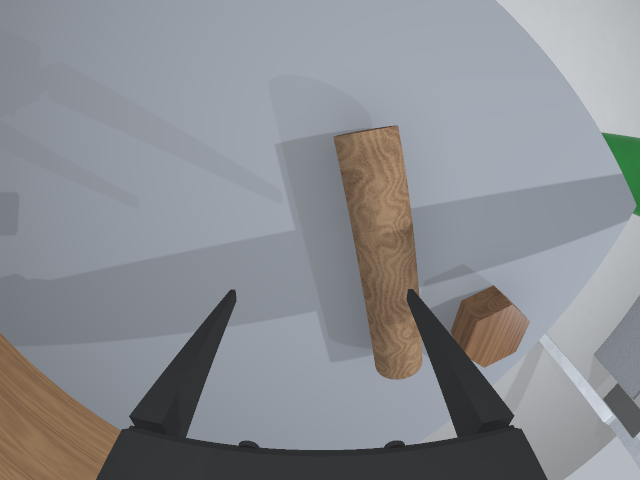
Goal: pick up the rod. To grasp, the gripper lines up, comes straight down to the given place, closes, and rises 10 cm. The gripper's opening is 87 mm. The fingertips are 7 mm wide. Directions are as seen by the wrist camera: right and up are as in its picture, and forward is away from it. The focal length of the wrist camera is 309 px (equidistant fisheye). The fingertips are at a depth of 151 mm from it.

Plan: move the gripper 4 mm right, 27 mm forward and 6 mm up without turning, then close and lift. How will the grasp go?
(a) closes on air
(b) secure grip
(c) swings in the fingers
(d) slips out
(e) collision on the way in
e

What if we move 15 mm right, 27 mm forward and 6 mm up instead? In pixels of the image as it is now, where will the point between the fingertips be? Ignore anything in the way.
[347, 276]

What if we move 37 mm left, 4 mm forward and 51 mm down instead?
[254, 383]

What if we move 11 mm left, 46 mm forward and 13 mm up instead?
[303, 262]

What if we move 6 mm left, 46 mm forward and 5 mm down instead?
[311, 291]
